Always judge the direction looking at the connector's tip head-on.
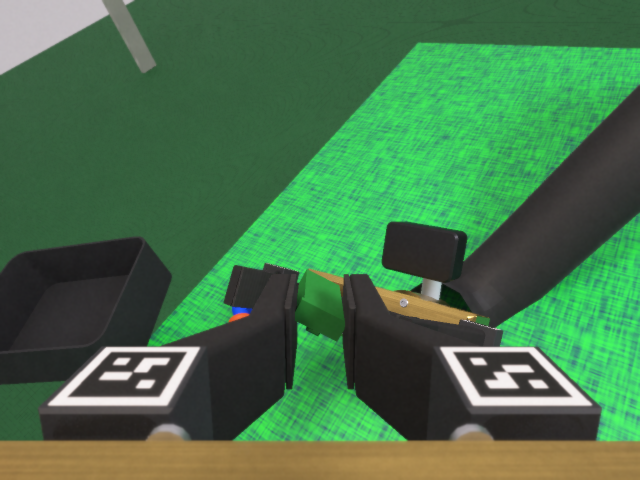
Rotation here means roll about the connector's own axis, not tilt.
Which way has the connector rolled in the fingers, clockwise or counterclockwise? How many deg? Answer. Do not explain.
Counterclockwise, 28.2 degrees
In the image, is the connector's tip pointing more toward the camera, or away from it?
Away
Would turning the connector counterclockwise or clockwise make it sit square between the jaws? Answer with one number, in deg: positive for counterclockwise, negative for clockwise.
-28.2
